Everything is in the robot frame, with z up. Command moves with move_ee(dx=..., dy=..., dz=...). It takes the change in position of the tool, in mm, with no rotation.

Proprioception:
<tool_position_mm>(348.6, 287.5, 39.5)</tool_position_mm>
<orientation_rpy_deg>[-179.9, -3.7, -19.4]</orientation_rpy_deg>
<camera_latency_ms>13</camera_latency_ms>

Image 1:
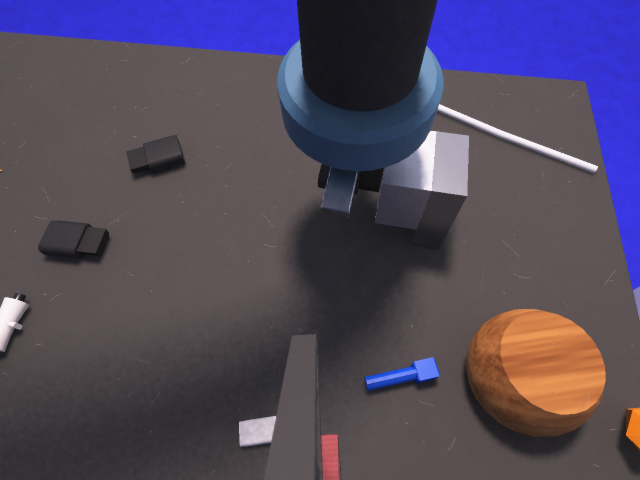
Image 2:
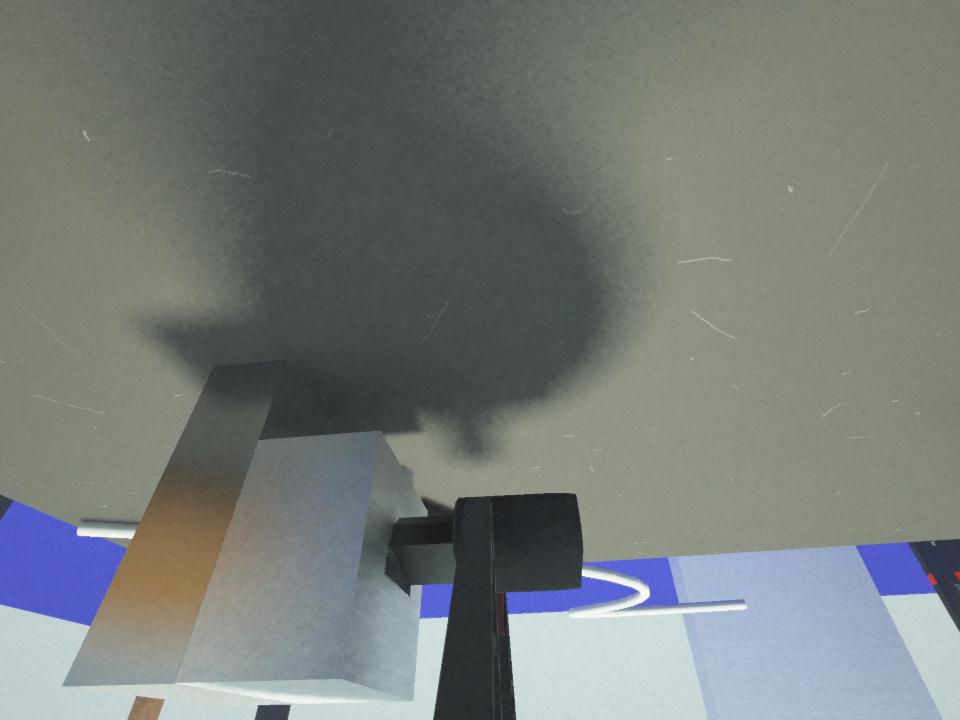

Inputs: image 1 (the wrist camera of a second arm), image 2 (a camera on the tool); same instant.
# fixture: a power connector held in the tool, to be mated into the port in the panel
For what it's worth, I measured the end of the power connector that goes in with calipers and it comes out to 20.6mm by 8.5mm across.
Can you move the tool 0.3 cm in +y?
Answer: move_ee(dx=0.0, dy=3.0, dz=0.0)
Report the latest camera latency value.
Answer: 13 ms
